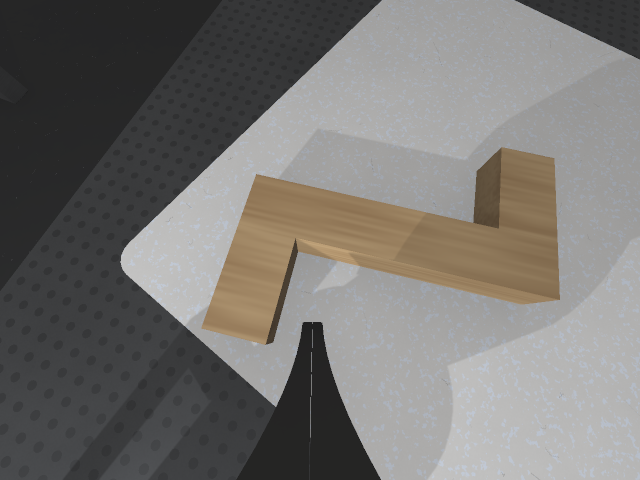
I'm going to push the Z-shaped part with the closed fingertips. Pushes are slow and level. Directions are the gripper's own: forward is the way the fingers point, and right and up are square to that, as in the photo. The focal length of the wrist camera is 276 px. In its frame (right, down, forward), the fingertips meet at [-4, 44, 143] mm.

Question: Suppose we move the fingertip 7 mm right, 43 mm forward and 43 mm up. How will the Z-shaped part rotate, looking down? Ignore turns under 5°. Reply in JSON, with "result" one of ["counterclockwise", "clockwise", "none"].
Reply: {"result": "clockwise"}
